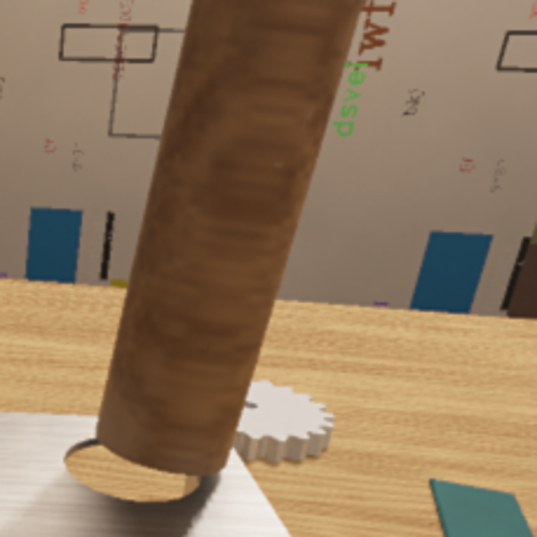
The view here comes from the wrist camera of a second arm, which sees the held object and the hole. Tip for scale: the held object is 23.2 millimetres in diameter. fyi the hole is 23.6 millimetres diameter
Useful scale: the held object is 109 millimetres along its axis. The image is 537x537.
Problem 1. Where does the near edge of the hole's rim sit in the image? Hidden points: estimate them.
(124, 498)
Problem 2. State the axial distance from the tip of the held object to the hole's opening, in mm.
3
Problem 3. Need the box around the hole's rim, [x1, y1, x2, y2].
[63, 436, 200, 501]
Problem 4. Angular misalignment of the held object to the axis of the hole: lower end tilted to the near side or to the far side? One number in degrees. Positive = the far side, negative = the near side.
-4
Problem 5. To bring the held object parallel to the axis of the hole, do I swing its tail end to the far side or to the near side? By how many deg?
4° to the near side
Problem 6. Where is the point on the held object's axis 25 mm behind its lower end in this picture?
(194, 310)
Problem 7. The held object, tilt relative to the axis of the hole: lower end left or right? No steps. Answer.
left
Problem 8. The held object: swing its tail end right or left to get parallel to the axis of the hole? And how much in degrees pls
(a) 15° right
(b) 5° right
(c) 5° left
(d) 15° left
c
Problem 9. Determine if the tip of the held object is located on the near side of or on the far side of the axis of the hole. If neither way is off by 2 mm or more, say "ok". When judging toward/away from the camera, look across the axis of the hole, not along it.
far side
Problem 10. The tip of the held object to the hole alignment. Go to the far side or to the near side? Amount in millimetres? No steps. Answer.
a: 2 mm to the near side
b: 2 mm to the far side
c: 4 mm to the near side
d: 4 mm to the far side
c
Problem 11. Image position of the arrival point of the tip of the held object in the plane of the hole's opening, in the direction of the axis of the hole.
(157, 461)
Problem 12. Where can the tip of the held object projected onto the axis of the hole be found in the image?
(133, 450)
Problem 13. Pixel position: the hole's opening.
(130, 466)
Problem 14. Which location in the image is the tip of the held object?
(159, 444)
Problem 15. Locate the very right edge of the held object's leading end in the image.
(227, 460)
